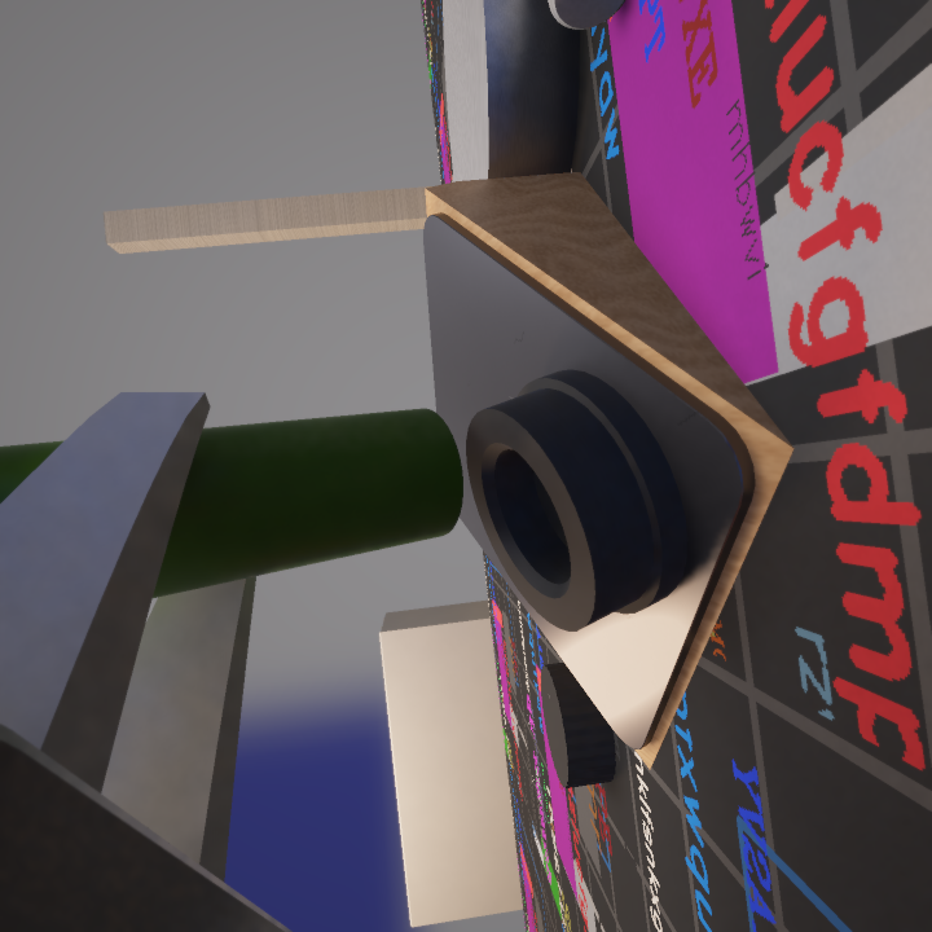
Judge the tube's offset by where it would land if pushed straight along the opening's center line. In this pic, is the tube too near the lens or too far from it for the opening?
Too far
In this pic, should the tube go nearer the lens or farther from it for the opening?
Nearer
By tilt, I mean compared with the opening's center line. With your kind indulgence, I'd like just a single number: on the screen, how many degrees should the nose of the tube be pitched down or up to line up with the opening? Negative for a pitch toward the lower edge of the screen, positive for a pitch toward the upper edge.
+10°
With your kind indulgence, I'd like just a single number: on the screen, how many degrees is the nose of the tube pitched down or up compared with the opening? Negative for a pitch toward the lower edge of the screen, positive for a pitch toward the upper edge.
-10°
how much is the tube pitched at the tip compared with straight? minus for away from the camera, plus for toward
-13°
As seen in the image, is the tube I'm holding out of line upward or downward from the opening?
upward
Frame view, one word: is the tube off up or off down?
up
